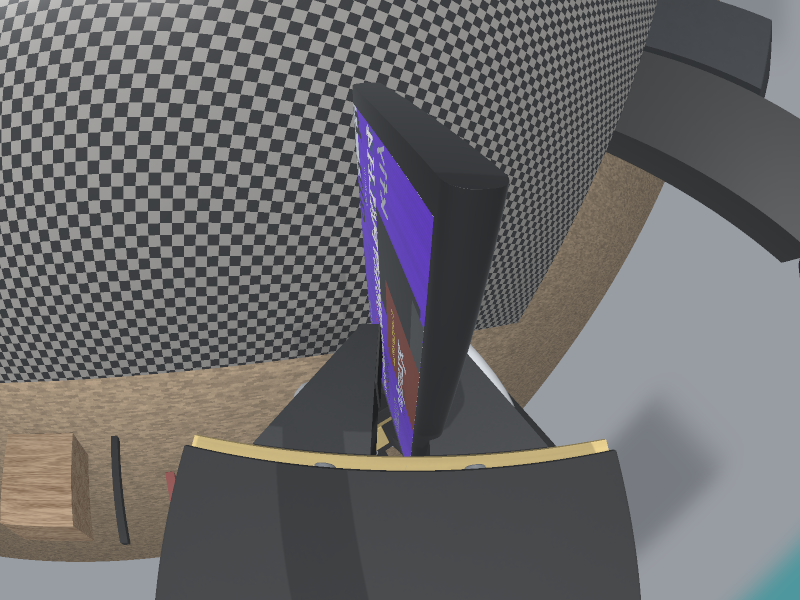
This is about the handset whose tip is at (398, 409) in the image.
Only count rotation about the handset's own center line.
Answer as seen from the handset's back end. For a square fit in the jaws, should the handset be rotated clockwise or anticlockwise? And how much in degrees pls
16° clockwise

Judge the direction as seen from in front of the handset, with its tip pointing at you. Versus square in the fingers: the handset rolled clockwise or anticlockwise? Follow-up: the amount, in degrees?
16° clockwise

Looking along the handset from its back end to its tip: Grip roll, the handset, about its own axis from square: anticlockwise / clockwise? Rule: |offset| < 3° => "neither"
anticlockwise

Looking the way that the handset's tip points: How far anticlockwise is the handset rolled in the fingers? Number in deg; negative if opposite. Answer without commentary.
16
